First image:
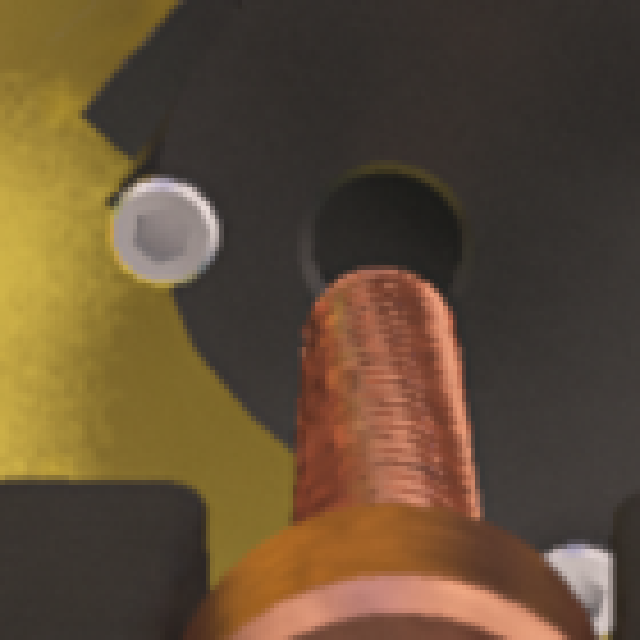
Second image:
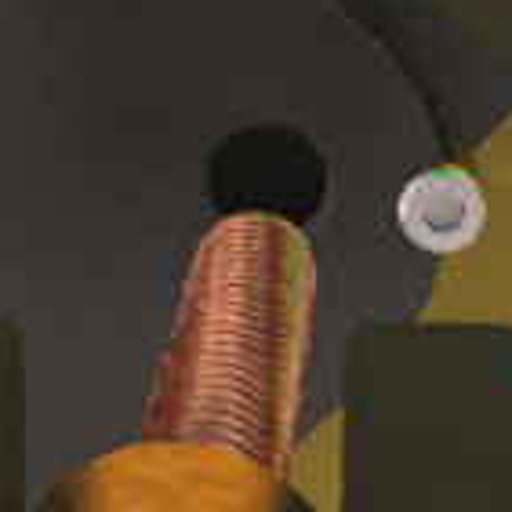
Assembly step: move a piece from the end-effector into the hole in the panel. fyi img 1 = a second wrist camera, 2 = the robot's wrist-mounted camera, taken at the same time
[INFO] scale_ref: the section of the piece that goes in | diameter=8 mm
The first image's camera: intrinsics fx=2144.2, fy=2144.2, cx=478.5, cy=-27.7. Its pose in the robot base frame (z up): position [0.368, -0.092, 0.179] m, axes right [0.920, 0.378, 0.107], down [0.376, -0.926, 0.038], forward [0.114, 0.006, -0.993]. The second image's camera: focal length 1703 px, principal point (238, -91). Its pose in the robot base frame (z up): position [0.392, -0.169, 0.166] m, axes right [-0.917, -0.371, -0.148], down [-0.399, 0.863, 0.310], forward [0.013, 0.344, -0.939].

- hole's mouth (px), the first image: (386, 247)
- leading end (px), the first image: (379, 338)
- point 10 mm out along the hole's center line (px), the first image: (374, 303)
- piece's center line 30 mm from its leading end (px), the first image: (388, 606)
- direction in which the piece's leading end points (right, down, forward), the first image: [-0.06, -0.17, 0.98]
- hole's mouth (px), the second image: (267, 186)
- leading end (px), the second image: (256, 267)
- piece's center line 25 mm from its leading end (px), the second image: (213, 458)
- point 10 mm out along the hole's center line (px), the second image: (266, 235)
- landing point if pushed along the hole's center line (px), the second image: (258, 187)
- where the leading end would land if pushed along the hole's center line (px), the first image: (397, 246)

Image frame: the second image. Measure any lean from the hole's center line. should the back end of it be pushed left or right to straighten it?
right

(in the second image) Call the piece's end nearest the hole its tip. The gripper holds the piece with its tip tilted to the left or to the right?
The tip is tilted to the right.

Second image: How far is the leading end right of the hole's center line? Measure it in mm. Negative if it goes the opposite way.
-0.6
